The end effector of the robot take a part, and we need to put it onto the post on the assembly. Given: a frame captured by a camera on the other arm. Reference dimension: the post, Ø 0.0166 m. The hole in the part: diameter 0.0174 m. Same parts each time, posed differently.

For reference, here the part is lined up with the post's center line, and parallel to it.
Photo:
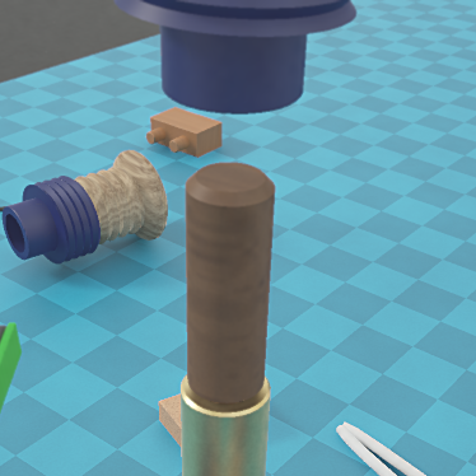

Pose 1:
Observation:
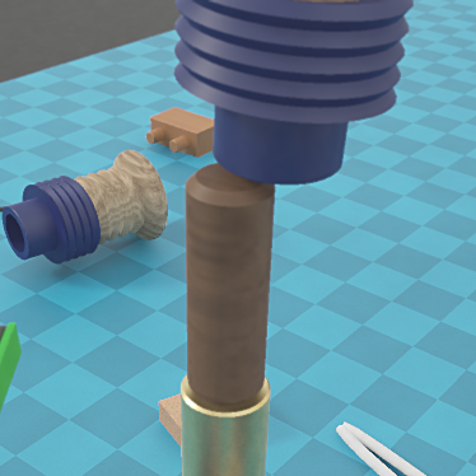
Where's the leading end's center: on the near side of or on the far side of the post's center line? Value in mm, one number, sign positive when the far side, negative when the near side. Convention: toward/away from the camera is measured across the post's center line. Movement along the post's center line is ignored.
+5.1
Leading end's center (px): (277, 156)
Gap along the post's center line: 2.0 mm

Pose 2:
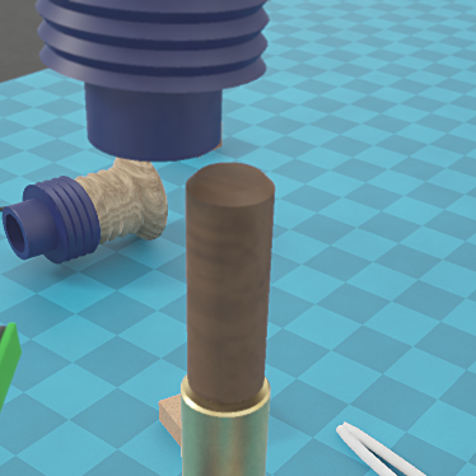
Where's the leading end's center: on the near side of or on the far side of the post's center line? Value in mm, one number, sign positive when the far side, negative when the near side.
+4.9
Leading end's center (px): (154, 137)
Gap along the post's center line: 5.2 mm

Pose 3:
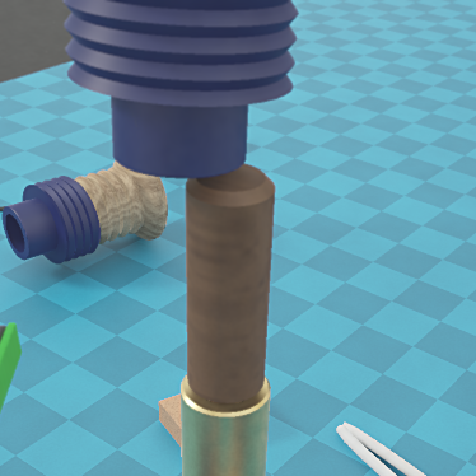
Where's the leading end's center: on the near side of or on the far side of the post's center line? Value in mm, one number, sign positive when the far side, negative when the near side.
+2.2
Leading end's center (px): (179, 156)
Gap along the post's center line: 2.7 mm

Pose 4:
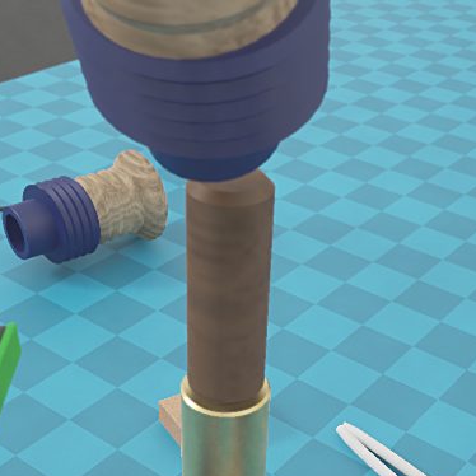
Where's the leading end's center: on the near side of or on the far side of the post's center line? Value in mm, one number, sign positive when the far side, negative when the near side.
-1.4
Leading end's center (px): (214, 127)
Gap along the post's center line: 9.7 mm
